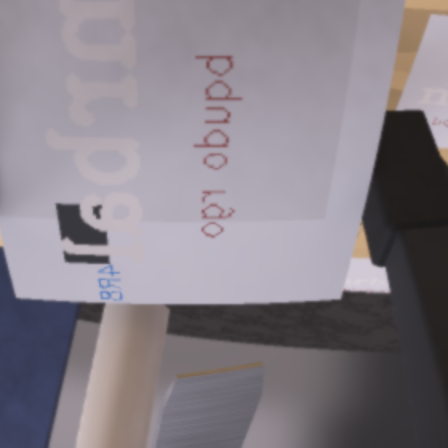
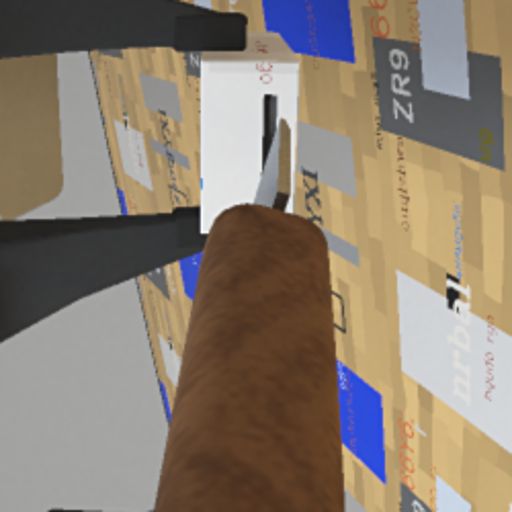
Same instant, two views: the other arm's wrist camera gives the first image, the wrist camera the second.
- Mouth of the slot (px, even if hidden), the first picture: (196, 222)
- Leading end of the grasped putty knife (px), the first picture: (220, 370)
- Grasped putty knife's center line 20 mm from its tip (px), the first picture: (201, 435)
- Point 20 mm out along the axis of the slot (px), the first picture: (193, 318)
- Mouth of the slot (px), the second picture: (269, 139)
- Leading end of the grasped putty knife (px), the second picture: (269, 158)
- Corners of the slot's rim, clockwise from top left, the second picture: (263, 94), (277, 94), (274, 182), (261, 182)
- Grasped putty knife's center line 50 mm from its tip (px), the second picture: (258, 336)
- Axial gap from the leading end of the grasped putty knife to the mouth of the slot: 31.0 mm
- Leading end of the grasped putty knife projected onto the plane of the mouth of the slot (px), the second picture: (258, 117)
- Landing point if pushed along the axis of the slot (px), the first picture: (232, 235)
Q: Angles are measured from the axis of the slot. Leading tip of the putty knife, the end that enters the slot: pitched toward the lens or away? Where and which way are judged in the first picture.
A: Away
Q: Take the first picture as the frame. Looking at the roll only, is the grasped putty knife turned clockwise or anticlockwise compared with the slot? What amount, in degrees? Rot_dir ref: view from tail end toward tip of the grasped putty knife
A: Clockwise, 14 degrees
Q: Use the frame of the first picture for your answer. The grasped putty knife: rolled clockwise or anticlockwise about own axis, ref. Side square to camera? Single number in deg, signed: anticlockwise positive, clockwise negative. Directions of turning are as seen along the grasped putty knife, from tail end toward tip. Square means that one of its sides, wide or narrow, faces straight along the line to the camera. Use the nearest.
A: -30
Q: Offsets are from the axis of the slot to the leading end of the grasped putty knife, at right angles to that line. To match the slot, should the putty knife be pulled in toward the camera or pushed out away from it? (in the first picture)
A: Pushed out
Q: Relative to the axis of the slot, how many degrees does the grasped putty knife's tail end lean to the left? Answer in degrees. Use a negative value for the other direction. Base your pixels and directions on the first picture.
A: 7
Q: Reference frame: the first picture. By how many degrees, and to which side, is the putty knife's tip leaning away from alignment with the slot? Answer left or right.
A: 7 degrees, right
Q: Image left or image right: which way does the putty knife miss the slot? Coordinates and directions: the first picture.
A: Image right
